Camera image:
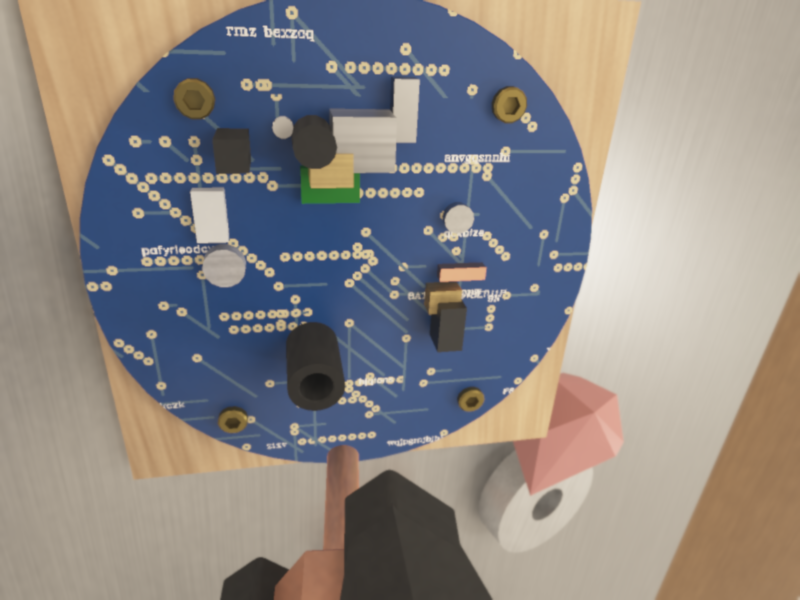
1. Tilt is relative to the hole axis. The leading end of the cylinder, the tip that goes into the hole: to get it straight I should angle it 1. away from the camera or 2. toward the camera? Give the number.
1

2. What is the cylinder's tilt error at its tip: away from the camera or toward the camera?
The tip is off by 5° toward the camera.

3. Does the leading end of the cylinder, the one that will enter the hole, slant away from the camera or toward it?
toward

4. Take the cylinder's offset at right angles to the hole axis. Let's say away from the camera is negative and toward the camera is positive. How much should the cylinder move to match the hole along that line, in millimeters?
+14.9 mm

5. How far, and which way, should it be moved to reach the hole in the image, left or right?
3.5 mm left

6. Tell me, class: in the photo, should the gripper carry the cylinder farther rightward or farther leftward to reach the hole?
It should carry it farther leftward.

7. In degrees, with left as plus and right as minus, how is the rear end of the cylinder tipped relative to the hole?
+7°

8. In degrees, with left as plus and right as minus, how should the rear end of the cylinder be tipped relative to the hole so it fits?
-7°

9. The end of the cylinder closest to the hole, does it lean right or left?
It leans right.
